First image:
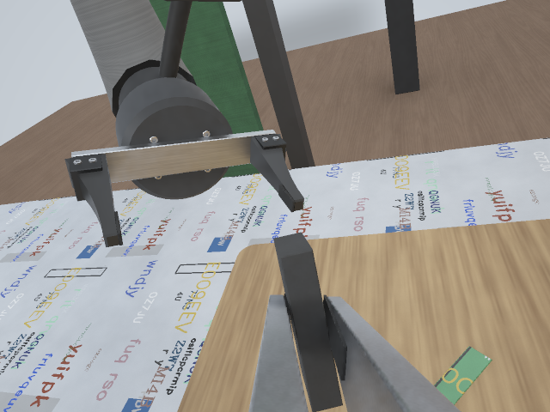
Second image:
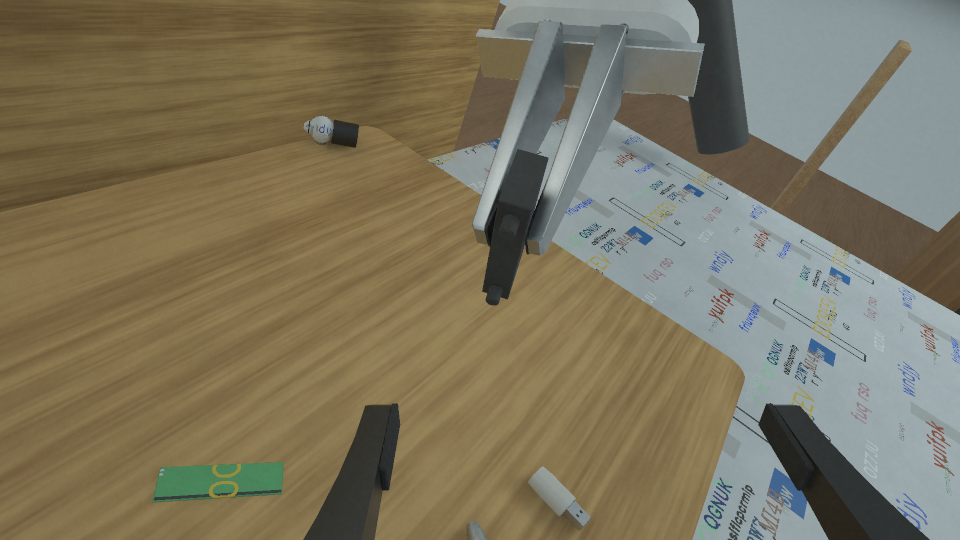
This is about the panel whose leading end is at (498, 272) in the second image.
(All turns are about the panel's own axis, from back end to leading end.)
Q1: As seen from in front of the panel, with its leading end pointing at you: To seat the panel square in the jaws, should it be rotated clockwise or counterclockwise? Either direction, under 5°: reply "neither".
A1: Counterclockwise
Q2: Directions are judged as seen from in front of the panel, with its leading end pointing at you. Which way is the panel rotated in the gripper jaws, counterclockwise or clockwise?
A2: Clockwise
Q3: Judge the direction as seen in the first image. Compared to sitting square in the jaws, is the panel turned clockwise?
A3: No
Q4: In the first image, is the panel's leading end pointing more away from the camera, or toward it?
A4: Away
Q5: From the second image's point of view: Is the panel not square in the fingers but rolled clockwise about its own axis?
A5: Yes
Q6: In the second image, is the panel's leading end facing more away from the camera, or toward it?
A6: Toward
